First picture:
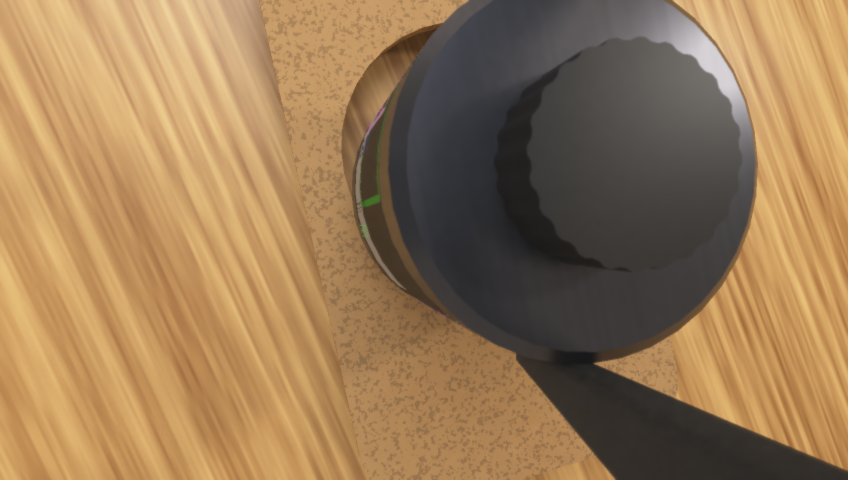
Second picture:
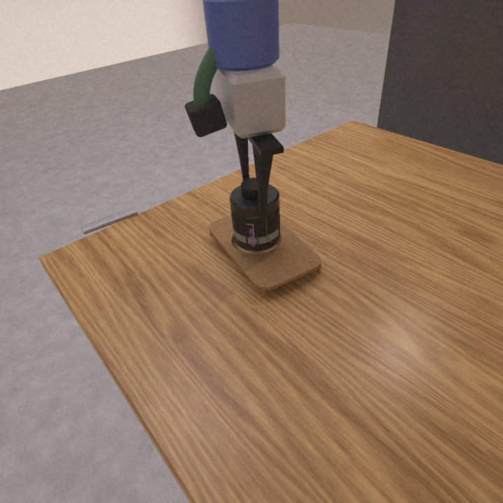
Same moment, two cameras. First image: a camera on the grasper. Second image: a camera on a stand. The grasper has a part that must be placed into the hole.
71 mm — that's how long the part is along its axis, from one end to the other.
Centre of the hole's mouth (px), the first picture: (468, 149)
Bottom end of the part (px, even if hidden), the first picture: (471, 192)
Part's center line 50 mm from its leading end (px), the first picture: (563, 171)
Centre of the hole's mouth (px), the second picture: (256, 238)
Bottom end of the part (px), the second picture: (257, 237)
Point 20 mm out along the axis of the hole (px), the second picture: (255, 224)
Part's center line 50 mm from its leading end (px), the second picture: (254, 200)
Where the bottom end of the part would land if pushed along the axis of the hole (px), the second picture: (257, 243)
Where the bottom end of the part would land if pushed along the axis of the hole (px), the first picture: (461, 194)
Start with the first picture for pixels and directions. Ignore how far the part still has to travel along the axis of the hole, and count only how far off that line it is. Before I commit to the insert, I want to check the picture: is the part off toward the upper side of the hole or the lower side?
It's off toward the lower side in the picture.
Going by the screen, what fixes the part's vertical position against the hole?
Bring it higher
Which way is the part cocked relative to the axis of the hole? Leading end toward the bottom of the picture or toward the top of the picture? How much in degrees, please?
0 degrees
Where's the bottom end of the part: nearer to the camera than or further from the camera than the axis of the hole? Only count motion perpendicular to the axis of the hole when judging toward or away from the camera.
Nearer
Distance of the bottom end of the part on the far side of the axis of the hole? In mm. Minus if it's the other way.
-5.3
